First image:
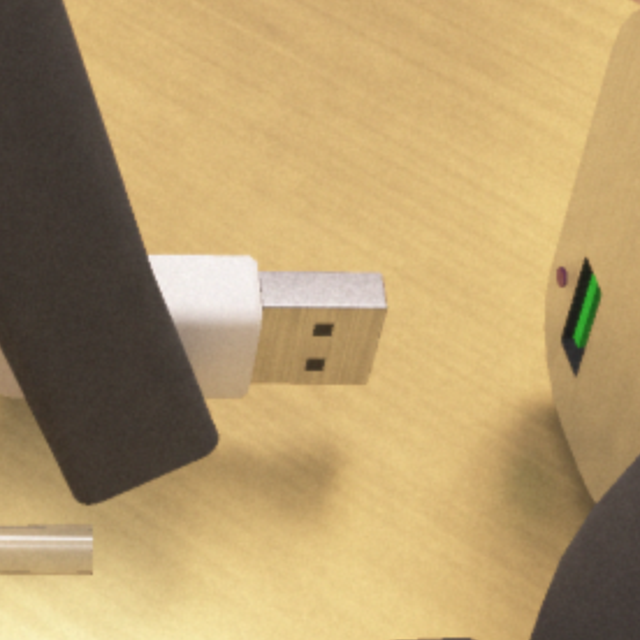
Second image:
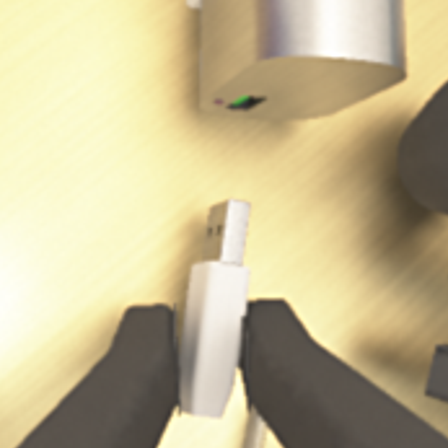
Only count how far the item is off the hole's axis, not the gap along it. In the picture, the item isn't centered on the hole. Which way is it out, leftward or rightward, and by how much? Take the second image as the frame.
Leftward, 2.7 mm
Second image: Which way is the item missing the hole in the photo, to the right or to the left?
It's missing it to the left.
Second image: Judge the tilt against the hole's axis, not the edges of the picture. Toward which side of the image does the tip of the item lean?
Right
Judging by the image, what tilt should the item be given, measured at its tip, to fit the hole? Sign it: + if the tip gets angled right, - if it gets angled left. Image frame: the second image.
-6°
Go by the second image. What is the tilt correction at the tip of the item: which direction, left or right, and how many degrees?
Left, 6°
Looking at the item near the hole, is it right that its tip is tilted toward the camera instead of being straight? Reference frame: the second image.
No
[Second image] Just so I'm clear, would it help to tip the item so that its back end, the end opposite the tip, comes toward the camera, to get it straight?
No
